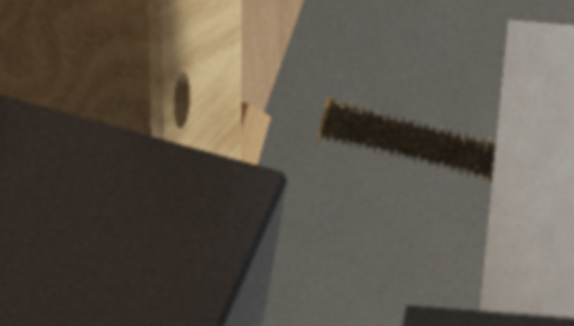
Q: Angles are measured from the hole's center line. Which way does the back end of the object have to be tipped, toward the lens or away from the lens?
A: Toward the lens
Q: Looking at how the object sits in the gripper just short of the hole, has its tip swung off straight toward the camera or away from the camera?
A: Its tip has swung 5° toward the camera.
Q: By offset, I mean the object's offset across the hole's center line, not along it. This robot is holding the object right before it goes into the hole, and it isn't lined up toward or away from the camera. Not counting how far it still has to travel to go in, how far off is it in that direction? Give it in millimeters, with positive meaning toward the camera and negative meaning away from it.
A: +2.7 mm
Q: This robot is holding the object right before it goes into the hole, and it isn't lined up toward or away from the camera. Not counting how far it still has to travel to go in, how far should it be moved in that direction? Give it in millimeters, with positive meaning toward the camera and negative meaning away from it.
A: -2.7 mm
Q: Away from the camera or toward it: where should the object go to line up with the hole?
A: Away from it
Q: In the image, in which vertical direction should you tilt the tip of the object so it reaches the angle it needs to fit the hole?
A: Down
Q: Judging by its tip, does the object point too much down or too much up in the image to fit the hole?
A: up
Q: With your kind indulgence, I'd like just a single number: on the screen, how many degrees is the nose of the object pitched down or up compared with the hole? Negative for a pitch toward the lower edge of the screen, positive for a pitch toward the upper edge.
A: +10°
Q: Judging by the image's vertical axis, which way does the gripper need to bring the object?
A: Up
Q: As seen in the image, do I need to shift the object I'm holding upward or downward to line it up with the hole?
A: upward
